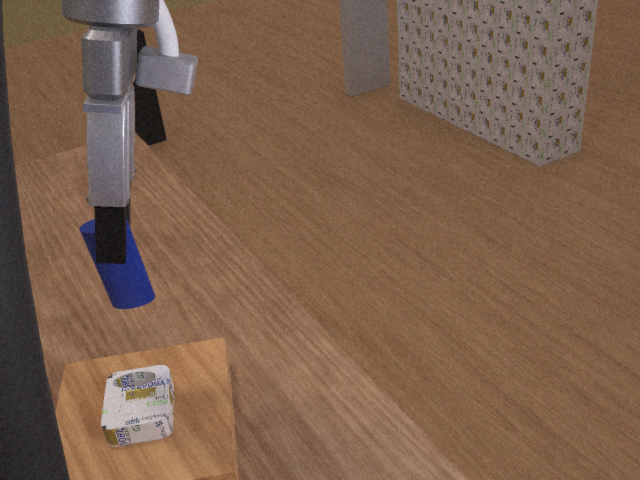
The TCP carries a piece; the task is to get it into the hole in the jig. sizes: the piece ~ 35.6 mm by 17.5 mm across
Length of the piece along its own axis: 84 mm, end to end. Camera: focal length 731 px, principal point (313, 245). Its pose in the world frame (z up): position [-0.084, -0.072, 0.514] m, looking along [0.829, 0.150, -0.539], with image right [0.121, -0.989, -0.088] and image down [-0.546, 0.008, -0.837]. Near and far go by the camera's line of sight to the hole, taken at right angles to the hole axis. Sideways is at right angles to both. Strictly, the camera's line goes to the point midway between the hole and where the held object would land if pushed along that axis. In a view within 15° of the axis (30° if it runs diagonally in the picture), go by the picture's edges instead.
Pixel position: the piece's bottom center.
(133, 300)

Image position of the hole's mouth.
(134, 379)

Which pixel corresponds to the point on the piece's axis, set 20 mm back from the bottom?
(127, 283)

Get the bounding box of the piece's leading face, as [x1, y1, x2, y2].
[112, 291, 154, 309]

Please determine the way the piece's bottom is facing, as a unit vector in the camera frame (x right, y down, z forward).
[0.10, 0.72, 0.68]

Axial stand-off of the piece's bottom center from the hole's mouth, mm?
77.0 mm

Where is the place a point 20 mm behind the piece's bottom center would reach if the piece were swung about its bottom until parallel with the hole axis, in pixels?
(128, 280)

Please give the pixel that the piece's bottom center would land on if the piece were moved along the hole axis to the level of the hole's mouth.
(153, 370)

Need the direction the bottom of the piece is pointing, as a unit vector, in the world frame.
[0.19, 0.01, -0.98]

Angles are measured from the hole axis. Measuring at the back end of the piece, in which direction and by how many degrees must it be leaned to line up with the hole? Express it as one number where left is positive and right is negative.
-5°

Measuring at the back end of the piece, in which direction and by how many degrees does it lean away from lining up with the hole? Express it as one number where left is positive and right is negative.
+5°

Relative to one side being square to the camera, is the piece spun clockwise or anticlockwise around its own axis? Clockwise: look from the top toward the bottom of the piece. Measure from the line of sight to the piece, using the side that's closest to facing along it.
Clockwise

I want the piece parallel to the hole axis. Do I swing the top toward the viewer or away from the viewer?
Away

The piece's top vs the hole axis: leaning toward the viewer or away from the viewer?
Toward

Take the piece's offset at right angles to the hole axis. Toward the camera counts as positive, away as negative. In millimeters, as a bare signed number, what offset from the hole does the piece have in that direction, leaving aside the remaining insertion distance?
-4.0

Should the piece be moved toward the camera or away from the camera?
toward the camera

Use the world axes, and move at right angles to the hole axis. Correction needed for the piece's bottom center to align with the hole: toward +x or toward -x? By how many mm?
11.7 mm -x

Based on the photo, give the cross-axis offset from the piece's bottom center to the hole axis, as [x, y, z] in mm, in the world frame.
[-11.7, 13.4, 0.0]

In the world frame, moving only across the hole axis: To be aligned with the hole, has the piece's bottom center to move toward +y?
Yes
